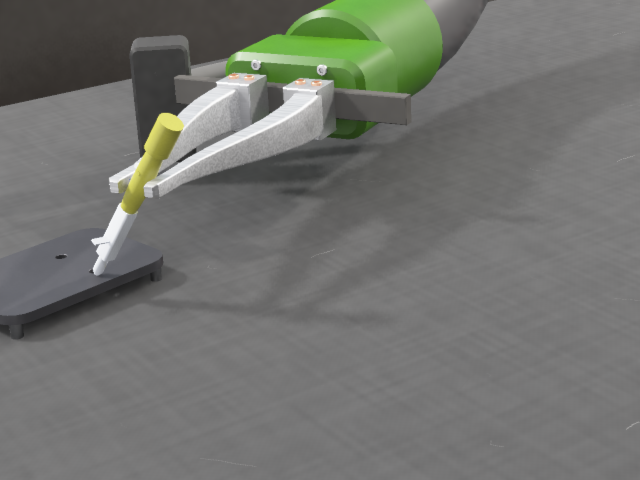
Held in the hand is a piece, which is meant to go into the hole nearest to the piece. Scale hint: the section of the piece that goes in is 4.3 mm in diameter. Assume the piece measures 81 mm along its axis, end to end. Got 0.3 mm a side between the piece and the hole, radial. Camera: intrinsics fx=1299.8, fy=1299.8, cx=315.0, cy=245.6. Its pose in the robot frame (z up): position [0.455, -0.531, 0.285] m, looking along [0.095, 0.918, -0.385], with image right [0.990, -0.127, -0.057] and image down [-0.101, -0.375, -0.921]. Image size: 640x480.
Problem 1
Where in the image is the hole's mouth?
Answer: [94, 270]
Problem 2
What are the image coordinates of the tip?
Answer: [96, 273]
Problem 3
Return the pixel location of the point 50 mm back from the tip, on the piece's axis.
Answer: [141, 182]
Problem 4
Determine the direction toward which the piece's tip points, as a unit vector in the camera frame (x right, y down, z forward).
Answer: [-0.44, 0.70, 0.56]
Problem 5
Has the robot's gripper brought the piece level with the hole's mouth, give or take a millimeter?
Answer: Yes
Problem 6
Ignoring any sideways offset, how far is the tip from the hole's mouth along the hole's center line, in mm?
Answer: 0.8 mm
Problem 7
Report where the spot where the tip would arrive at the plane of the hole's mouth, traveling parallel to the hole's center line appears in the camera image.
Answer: [96, 275]
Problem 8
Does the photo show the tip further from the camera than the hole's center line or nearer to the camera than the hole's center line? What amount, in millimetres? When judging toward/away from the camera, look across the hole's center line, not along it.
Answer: Nearer, 5.1 mm
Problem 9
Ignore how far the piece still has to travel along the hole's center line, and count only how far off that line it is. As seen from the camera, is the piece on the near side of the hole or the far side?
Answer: near
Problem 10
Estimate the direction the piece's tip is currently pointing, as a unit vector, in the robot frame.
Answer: [-0.45, 0.31, -0.84]
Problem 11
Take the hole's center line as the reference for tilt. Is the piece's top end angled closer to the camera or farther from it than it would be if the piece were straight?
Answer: It's angled closer to the camera.
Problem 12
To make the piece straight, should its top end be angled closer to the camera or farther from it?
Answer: It should be angled farther from the camera.
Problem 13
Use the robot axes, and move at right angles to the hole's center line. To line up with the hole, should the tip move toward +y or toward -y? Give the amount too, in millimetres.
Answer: +y, 5.0 mm
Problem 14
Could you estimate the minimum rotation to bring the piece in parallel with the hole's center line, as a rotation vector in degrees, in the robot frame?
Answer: [-19, -27, 0]
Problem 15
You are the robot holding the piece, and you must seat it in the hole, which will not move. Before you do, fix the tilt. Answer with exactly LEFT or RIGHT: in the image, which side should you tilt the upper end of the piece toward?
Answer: LEFT
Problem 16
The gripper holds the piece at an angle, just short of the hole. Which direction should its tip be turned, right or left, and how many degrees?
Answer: Right, 25 degrees
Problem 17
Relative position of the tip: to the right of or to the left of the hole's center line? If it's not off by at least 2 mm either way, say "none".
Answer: none
